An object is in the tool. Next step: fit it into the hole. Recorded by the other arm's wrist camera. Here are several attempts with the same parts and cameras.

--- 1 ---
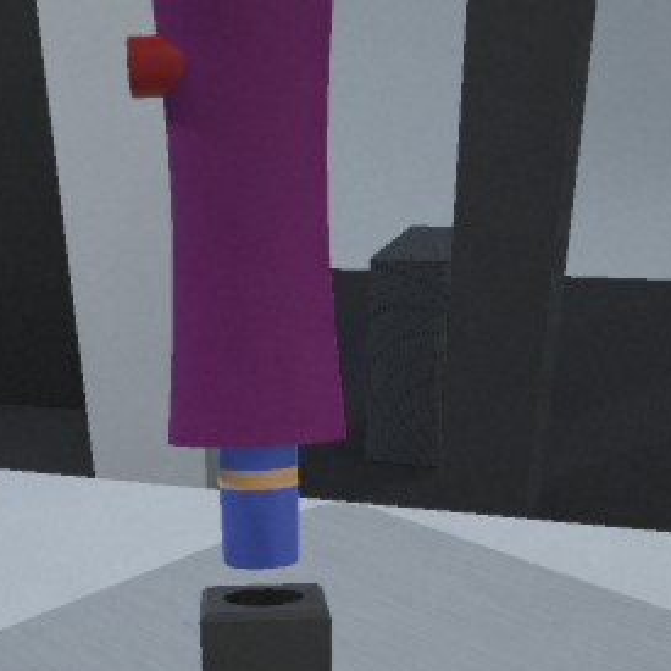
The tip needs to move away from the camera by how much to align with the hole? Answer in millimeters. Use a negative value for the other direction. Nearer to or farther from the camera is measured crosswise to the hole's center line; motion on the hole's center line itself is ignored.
0.0

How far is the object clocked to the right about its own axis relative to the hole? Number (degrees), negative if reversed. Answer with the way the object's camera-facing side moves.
0

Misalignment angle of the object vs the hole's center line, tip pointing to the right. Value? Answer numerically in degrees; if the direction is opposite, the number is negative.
0

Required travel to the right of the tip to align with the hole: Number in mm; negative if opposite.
+0.1

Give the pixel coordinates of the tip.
[261, 562]

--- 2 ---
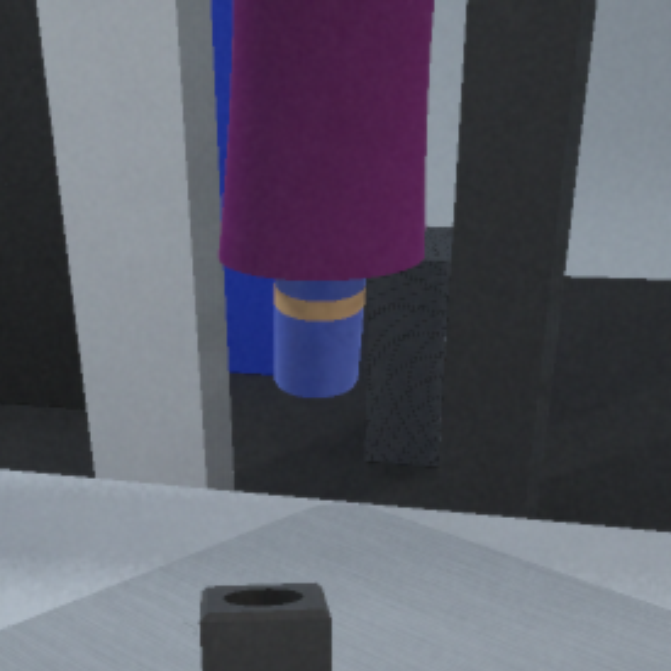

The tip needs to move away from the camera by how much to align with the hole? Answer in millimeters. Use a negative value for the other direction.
+1.3

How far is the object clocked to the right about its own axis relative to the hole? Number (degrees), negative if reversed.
0

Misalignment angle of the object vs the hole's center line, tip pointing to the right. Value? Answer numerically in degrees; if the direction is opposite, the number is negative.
-2

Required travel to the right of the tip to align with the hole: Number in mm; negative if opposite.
-3.0

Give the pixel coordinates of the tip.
[315, 379]

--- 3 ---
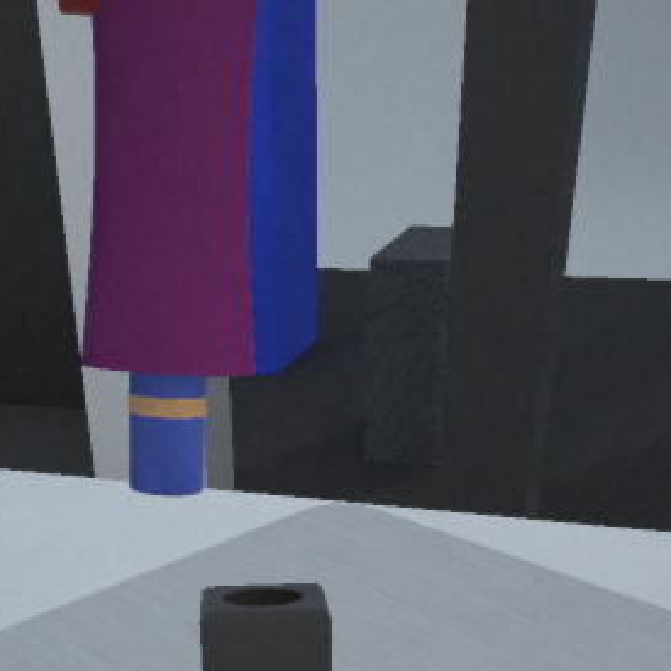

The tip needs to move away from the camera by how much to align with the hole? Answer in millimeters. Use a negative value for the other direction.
-3.8

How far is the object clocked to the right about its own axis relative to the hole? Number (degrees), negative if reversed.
0

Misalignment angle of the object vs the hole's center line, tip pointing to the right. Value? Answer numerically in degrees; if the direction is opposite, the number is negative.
-5

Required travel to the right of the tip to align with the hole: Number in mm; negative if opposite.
+5.2

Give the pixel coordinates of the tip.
[166, 489]
